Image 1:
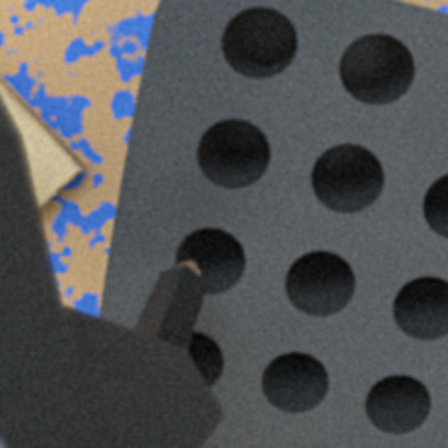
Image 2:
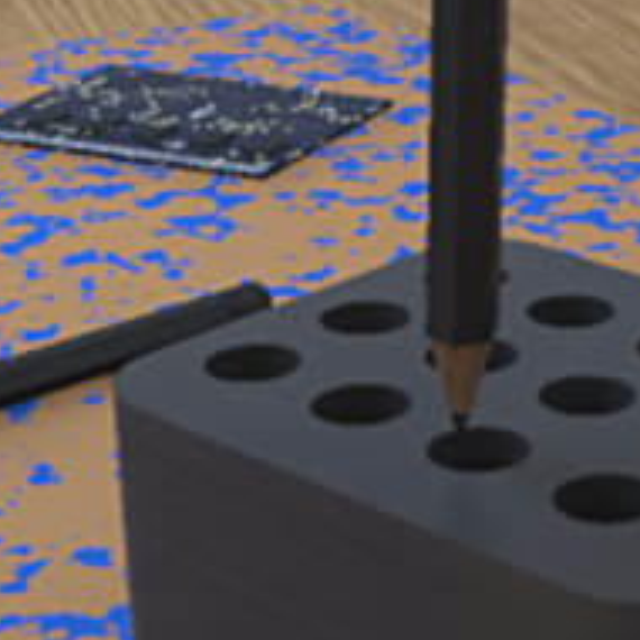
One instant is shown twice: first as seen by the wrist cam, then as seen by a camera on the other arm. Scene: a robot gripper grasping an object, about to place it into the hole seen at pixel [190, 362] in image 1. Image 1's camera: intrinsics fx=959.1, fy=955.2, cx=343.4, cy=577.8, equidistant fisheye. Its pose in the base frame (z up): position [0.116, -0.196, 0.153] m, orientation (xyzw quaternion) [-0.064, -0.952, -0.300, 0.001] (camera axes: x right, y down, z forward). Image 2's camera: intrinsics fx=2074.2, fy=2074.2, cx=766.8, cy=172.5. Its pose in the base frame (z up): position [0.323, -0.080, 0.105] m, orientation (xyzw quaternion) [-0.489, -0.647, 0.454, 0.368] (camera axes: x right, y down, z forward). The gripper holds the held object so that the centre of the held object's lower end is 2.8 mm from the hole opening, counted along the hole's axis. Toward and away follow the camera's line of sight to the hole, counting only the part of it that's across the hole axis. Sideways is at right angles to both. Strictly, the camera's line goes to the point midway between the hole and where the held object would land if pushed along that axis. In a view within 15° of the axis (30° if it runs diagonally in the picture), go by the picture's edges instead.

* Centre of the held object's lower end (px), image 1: (192, 261)
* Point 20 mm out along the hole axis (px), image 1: (176, 412)
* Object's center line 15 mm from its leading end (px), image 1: (178, 296)
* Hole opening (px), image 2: (607, 498)
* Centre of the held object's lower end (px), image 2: (459, 433)
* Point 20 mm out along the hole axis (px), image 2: (608, 316)
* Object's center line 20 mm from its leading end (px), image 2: (464, 260)
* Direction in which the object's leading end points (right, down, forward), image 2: [-0.08, 0.93, 0.36]
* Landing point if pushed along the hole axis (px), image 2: (460, 457)
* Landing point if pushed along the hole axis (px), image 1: (194, 257)

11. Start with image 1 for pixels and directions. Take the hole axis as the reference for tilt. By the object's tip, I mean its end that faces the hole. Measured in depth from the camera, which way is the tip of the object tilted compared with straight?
Toward the camera

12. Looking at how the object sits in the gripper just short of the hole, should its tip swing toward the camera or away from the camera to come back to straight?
Its tip should swing 4° away from the camera.

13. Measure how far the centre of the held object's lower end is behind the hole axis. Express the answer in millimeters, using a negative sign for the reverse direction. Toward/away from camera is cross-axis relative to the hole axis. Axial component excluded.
-17.5

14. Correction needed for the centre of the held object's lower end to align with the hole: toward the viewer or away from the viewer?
Away

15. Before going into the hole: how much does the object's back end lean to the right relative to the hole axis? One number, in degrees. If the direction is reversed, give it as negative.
0
